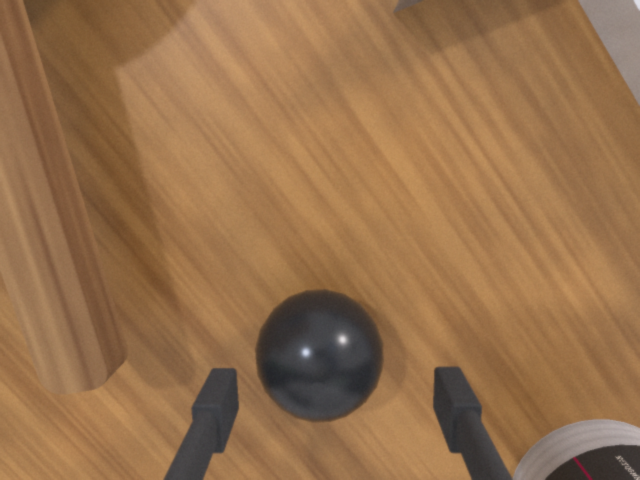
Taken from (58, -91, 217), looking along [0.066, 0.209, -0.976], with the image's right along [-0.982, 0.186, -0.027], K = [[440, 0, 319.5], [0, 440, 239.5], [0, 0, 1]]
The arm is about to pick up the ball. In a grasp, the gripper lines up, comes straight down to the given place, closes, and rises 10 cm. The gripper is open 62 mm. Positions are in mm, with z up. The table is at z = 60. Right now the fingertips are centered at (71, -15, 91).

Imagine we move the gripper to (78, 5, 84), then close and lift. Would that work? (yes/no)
no
